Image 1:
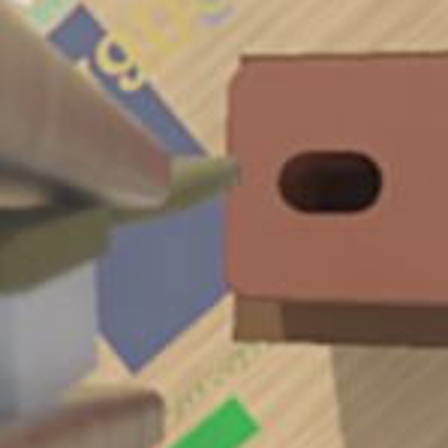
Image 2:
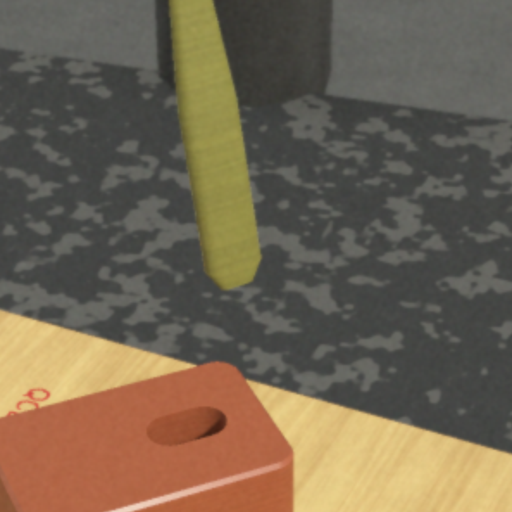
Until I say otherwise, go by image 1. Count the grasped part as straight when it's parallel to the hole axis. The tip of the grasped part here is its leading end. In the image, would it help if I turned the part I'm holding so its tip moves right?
Yes
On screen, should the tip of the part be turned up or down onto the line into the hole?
down
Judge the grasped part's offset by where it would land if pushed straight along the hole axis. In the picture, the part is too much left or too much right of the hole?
Too much left
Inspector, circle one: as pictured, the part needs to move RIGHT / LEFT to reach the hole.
Right
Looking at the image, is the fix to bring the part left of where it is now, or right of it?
The fix is to bring it right.
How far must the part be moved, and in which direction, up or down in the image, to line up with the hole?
0.8 mm up
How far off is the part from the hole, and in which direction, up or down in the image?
0.8 mm down
